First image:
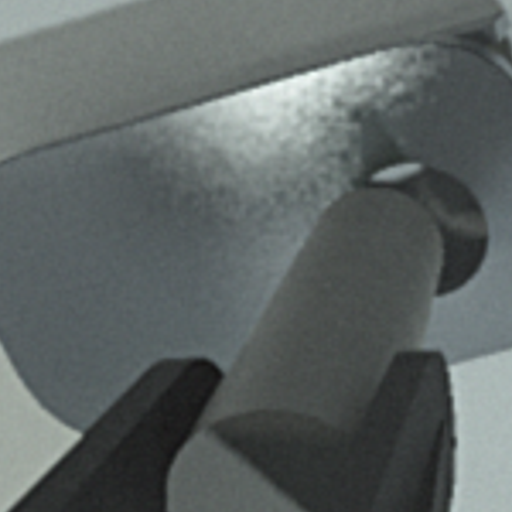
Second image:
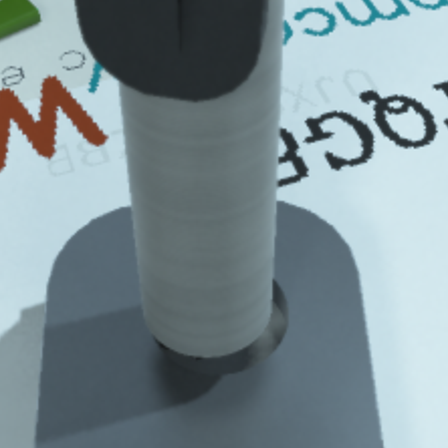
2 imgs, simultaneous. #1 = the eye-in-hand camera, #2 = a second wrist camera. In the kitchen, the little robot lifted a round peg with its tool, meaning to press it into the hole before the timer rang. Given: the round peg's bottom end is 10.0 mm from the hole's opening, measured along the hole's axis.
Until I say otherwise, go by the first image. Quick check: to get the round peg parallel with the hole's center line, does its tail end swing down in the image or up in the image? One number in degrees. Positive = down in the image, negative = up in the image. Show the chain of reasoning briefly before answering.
Tip at (377, 249)
50 mm back along its center line: (328, 376)
If it were straight, that would be at (290, 379)
The difference has a component of 2.5 px up in the image
At about 7.1 px/mm, that's 2.5 / 7.1 = 0.4 mm
Its tail end leans asin(0.4 / 50) = 0° that way
Final answer: 0
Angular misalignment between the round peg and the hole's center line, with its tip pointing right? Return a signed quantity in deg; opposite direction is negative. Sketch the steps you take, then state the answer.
Tip at (377, 249)
50 mm back along its center line: (328, 376)
If it were straight, that would be at (290, 379)
The difference has a component of 37.5 px right
At about 7.87 px/mm, that's 37.5 / 7.87 = 4.8 mm
Its tail end leans asin(4.8 / 50) = 6° that way, so its tip points left
Final answer: -6
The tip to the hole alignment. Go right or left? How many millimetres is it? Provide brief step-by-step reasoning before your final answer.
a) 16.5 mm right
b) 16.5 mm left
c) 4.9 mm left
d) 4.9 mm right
Tip at (377, 249), hole at (418, 233)
Gap along the axis ≈ 10.0 mm
Pushed straight in, it lands at (390, 230)
Its miss has a component of 27.5 px left
Scale that way ≈ 5.62 px/mm
Offset = 27.5 / 5.62 = 4.9 mm
Final answer: d
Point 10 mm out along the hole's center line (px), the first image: (407, 251)
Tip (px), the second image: (207, 305)
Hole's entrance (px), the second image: (218, 314)
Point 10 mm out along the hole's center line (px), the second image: (217, 282)
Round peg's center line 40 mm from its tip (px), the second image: (201, 124)
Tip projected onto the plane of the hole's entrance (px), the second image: (209, 335)
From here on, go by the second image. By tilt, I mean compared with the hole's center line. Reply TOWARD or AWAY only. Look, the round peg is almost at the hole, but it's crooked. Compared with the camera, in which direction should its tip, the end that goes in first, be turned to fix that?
AWAY
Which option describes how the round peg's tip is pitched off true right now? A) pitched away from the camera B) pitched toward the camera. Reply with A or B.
B
